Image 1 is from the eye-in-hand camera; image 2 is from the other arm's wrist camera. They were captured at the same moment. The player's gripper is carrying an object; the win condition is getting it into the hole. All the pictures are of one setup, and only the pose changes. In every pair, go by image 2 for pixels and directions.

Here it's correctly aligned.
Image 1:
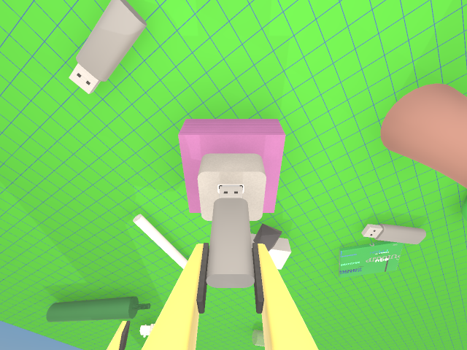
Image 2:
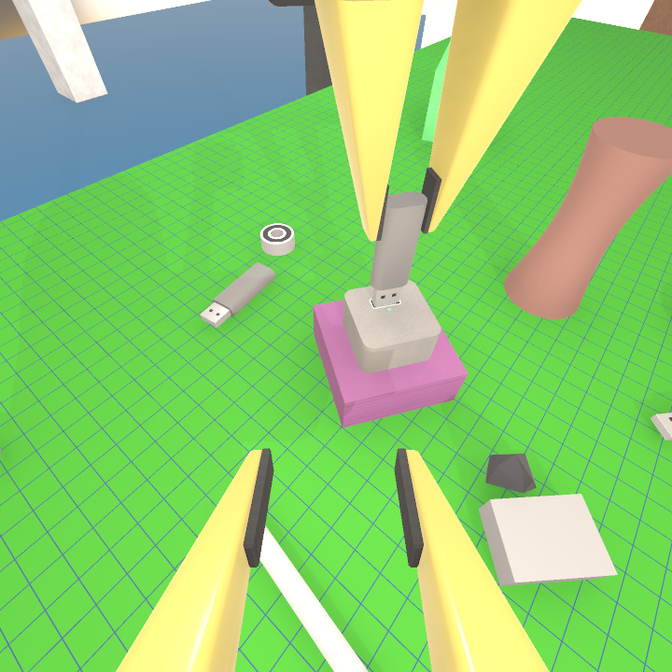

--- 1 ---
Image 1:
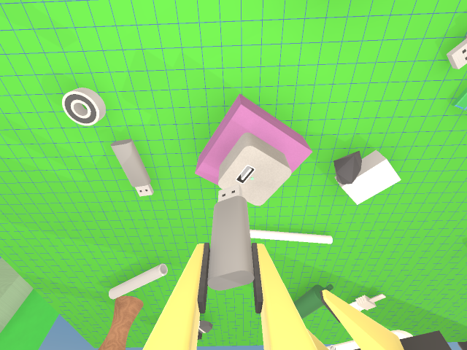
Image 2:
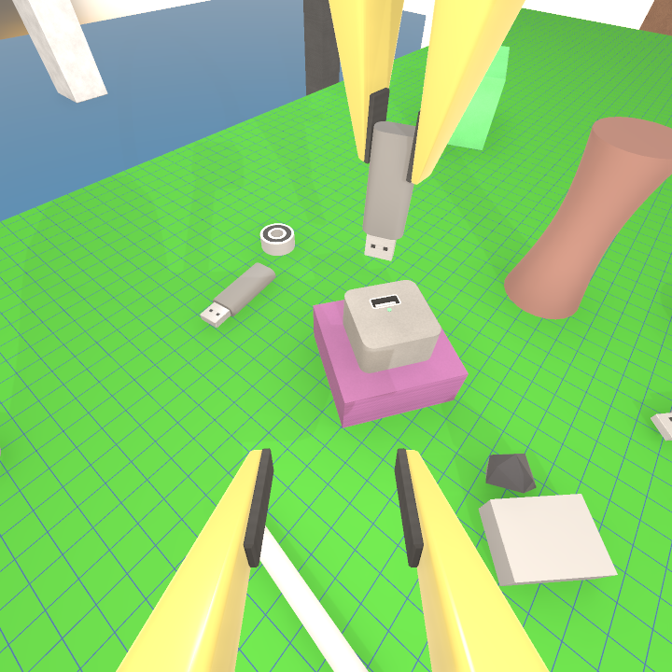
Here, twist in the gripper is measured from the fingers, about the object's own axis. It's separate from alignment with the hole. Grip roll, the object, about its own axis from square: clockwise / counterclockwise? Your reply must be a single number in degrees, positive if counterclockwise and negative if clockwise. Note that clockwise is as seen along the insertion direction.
24

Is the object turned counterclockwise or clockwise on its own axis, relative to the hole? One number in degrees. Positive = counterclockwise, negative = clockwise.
-33

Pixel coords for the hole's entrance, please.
[385, 301]

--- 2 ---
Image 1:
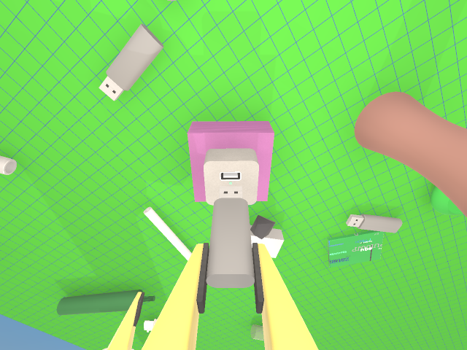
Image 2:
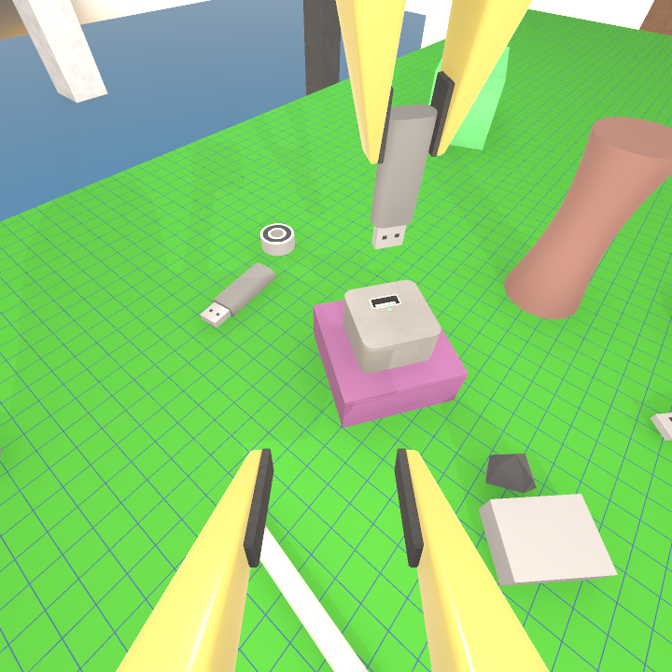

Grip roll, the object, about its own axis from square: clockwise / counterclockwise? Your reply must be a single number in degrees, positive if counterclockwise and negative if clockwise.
0

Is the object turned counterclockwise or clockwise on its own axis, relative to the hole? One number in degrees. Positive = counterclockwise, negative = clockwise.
0

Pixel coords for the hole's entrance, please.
[385, 301]

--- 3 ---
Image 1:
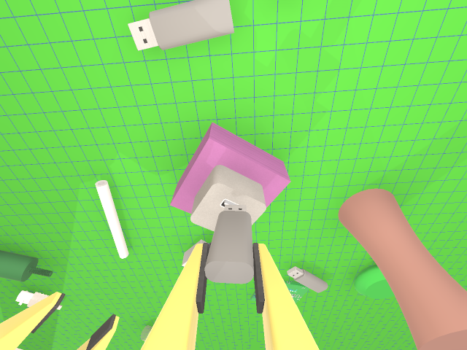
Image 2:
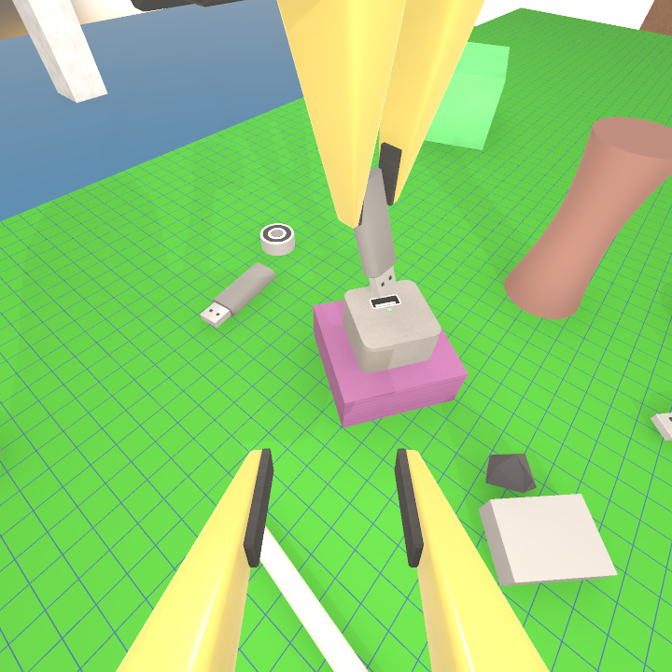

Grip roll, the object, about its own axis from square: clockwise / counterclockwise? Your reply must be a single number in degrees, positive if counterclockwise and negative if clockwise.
-1

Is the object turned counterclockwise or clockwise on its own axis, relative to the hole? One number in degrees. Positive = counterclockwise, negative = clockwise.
31

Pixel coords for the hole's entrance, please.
[385, 301]

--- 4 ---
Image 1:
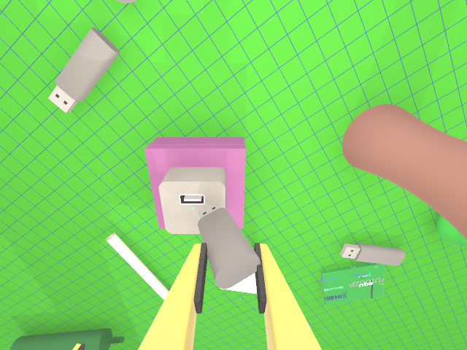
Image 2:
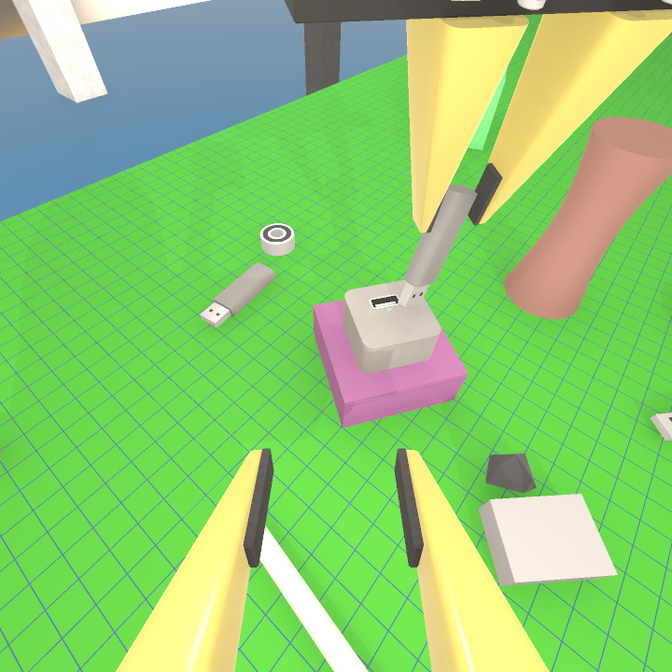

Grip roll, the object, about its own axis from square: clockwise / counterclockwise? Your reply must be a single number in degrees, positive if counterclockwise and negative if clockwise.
24

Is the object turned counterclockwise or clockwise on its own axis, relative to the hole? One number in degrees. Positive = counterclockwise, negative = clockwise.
23

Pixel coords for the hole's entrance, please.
[385, 301]
